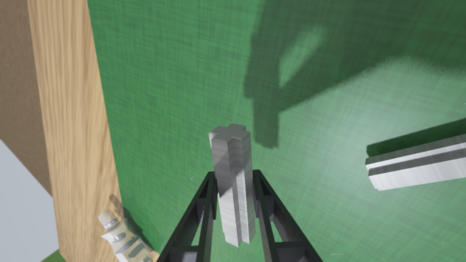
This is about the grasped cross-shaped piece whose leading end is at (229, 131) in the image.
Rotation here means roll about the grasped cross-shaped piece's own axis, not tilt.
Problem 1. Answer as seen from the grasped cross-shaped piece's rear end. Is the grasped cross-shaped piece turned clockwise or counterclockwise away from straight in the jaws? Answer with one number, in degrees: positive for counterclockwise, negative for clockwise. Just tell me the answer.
+31

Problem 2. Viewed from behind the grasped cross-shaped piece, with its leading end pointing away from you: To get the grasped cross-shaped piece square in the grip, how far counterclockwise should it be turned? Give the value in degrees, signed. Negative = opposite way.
-31

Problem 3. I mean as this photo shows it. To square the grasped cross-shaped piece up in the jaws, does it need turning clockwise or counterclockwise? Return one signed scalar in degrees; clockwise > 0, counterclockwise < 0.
-31

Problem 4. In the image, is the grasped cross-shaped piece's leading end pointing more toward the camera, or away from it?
toward
